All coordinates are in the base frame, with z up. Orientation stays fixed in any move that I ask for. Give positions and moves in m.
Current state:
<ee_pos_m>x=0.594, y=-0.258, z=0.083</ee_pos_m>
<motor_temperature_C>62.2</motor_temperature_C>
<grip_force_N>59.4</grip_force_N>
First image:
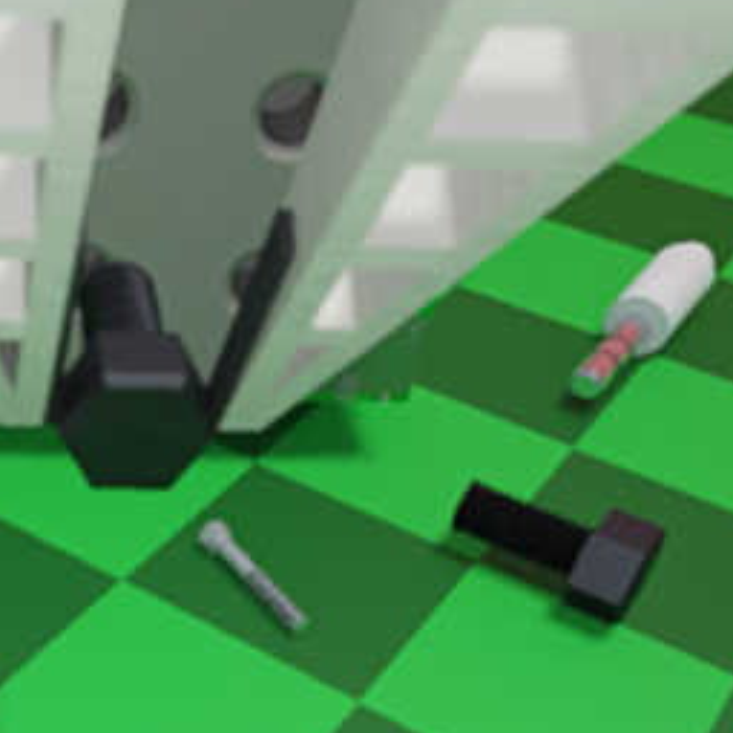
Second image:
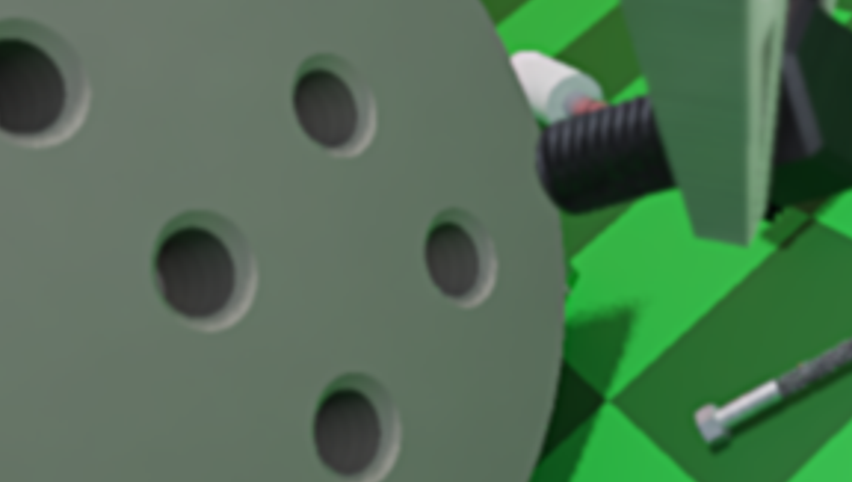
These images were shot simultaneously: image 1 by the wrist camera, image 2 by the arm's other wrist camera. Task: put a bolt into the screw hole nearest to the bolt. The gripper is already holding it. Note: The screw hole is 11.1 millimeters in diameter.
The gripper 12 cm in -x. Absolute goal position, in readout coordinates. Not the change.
x=0.474, y=-0.258, z=0.083
